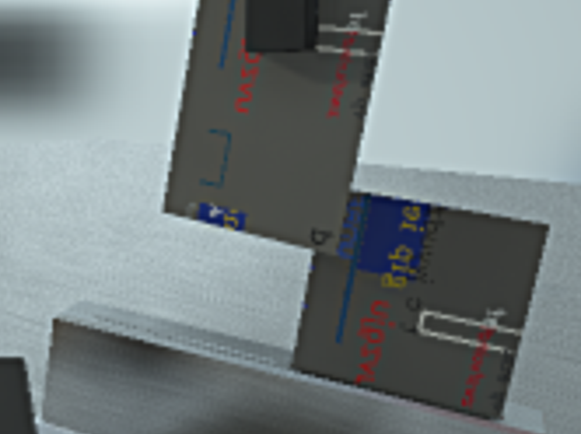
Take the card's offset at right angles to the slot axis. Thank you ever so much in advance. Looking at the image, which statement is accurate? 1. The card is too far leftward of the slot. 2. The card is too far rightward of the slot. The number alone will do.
2

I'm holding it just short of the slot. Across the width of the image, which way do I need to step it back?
To the left.

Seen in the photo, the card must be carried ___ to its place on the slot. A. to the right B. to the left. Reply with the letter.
B

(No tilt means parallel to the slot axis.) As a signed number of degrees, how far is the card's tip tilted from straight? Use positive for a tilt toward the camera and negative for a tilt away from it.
+2.9°

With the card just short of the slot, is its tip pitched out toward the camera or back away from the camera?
Out toward the camera

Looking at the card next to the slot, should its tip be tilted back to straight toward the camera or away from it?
Its tip should be tilted back away from the camera.
